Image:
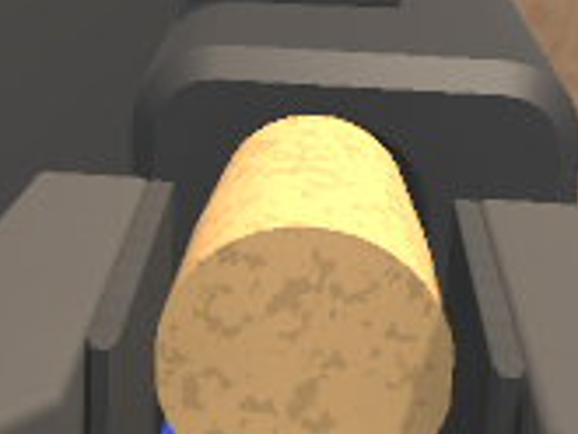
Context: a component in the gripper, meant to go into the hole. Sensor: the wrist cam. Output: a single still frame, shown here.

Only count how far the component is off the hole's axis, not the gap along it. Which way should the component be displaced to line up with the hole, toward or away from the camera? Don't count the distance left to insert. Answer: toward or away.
away
